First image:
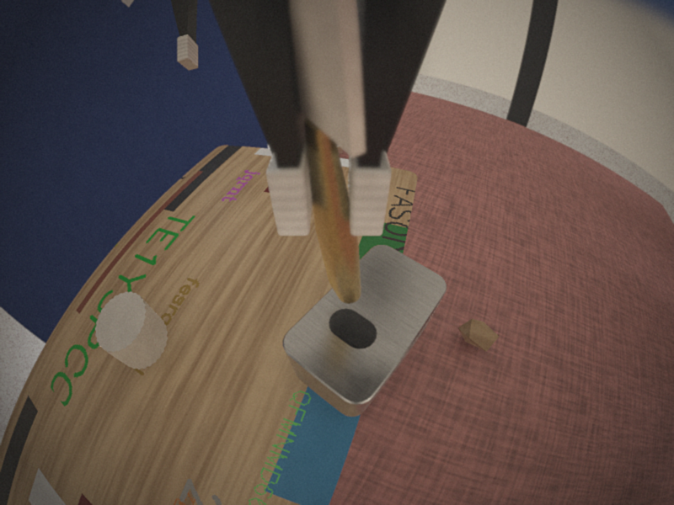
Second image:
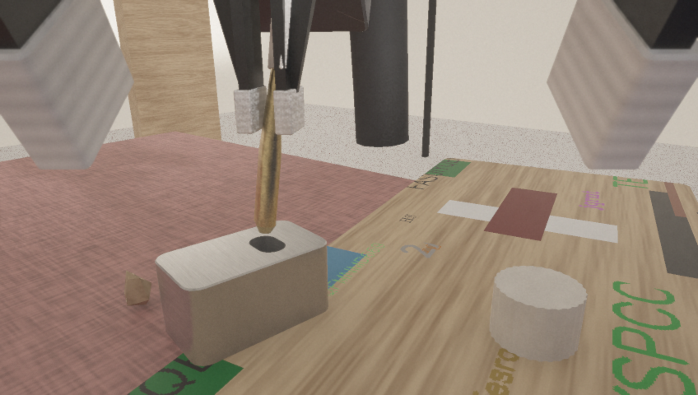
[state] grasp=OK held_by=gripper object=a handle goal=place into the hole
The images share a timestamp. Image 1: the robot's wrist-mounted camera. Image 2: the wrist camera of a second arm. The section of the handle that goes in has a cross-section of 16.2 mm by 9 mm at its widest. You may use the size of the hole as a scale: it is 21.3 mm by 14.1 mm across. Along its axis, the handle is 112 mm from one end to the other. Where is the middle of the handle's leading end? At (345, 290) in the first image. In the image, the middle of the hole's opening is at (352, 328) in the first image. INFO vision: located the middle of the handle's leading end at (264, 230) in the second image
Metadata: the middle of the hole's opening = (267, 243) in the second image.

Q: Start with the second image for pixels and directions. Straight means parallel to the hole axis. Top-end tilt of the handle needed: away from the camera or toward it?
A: The top end needs tilting 5° toward the camera.

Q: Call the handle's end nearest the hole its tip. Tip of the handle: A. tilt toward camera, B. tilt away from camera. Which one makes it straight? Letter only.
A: B

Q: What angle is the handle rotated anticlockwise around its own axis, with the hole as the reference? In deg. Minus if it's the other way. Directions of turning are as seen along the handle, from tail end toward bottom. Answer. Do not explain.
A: -22
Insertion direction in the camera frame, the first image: [0.00, 0.66, 0.75]
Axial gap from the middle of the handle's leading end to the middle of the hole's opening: 12.0 mm
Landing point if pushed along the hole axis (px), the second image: (265, 253)
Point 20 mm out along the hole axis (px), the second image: (264, 205)
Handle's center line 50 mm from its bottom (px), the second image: (272, 121)

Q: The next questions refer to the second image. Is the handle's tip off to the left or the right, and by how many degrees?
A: The left, 8°
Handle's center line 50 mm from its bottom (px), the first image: (330, 200)

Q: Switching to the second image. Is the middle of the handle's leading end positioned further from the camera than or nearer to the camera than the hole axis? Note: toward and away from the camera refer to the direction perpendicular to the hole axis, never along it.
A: Nearer

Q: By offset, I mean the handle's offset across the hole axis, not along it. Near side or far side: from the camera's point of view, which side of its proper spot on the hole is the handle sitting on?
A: Near side
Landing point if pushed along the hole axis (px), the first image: (344, 305)
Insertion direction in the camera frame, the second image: [0.01, 0.94, 0.33]

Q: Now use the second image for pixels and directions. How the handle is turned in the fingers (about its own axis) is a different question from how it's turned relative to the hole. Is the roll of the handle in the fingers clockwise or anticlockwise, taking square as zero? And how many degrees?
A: Anticlockwise, 29°

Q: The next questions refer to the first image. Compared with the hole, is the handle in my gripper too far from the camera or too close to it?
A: It's too far from the camera.

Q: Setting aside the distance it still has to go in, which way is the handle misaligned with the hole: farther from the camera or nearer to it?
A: Farther
